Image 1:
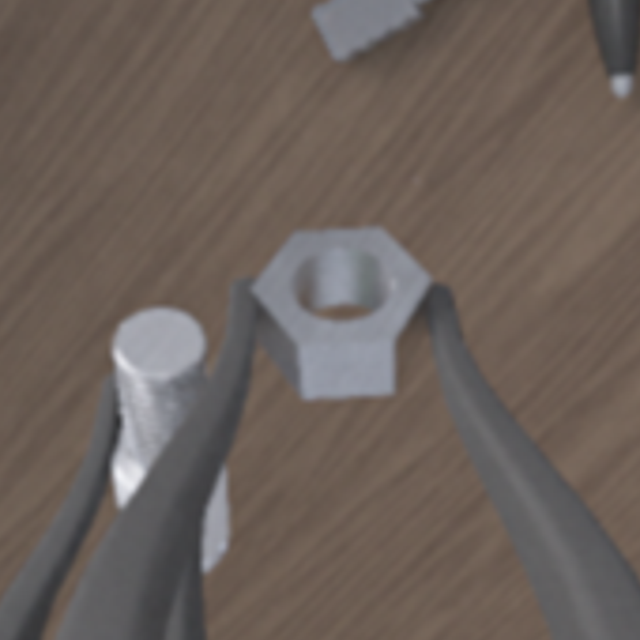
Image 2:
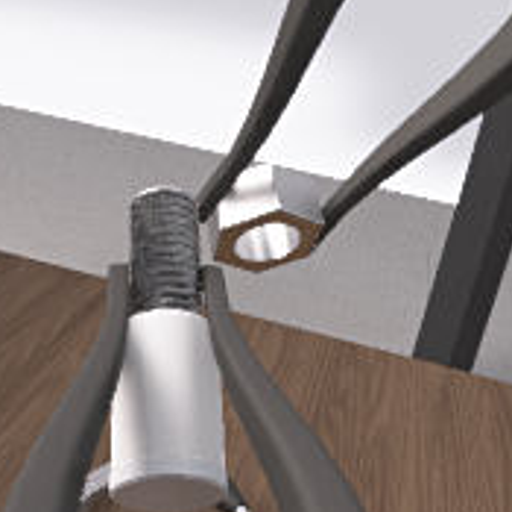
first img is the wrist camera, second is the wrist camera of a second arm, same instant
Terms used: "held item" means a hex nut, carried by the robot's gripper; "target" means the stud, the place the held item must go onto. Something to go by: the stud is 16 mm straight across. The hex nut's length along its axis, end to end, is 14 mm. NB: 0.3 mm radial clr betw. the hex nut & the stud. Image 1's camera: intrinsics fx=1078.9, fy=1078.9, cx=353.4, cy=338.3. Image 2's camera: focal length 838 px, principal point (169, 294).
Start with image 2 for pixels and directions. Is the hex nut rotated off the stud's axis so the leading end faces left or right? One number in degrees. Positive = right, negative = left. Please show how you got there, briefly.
Leading end at (267, 243)
10 mm back along its center line: (260, 210)
If it were straight, that would be at (264, 210)
The difference has a component of 4.0 px left
At about 3.92 px/mm, that's 4.0 / 3.92 = 1.0 mm
Its rear end leans asin(1.0 / 10) = 6° that way, so its leading end points right
Answer: +6
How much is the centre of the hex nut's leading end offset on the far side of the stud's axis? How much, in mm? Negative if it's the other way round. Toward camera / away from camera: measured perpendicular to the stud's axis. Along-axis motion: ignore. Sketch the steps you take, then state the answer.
Image 2: leading end at (267, 243), stud at (164, 206)
Image 1: leading end at (343, 338), stud at (160, 341)
Let g be the gap along the axis, d the offset away from image 2's camera, and s the offset to the right in image 2
s ≈ 24.2 mm
In image 2 it looks -9.5 mm out along the axis: 0.8 g - 0.6 d + 0.05 s = -9.5
In image 1 it looks -2.2 mm out along the axis: 0.63 g + 0.53 d - 0.57 s = -2.2
Solving: g = 1.6 mm, d = 20.0 mm
Answer: +20.0
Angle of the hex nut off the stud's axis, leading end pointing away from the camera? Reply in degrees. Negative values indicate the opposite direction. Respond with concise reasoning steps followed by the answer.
Leading end at (267, 243)
10 mm back along its center line: (260, 210)
If it were straight, that would be at (264, 210)
The difference has a component of 0.8 px toward the camera
At about 2.33 px/mm, that's 0.8 / 2.33 = 0.3 mm
Its rear end leans asin(0.3 / 10) = 2° that way, so its leading end points away from the camera
Answer: +2
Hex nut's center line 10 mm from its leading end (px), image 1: (342, 299)
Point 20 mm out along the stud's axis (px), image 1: (153, 260)
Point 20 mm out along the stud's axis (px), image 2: (163, 139)
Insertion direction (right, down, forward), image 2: [0.01, 0.86, -0.51]
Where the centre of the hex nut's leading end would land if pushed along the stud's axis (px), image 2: (268, 248)
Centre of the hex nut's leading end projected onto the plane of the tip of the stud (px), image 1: (343, 344)
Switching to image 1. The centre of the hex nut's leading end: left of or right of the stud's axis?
Right
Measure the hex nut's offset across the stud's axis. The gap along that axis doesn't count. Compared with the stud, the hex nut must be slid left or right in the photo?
Left
